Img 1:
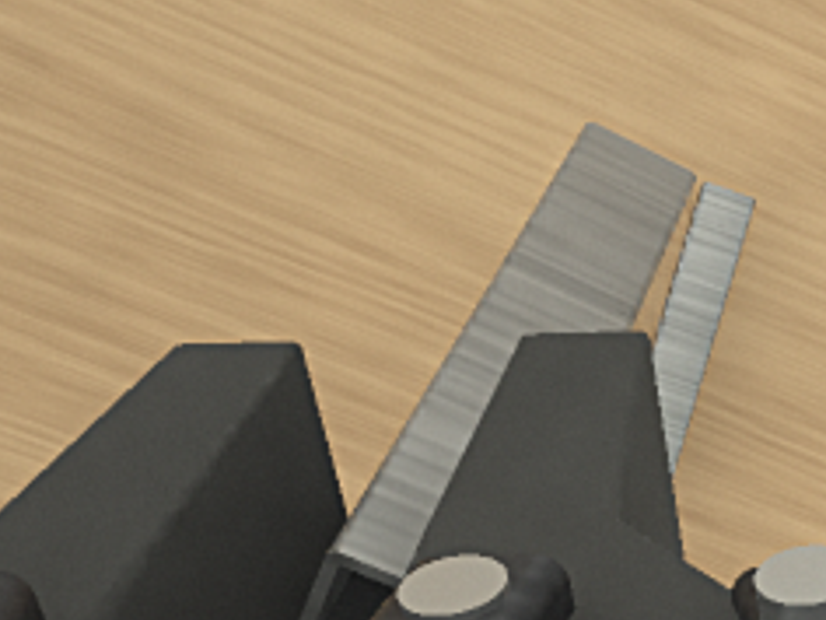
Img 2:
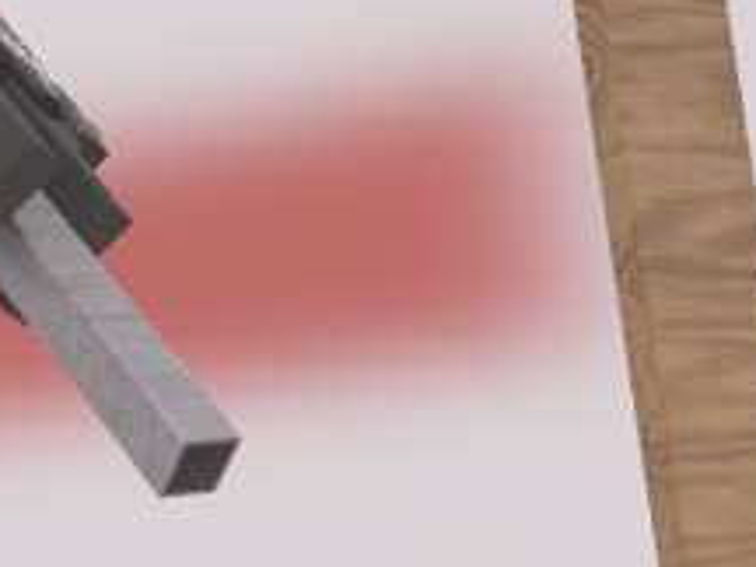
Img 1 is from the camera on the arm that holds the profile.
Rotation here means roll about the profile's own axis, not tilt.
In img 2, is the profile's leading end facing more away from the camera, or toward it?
Toward

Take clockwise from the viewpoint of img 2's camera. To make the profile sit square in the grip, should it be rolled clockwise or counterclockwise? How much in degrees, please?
Clockwise, 30°

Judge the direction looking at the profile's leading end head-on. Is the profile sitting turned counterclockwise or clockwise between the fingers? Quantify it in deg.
Counterclockwise, 30°

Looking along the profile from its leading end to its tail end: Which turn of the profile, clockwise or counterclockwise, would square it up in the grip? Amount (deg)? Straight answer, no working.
Clockwise, 30°
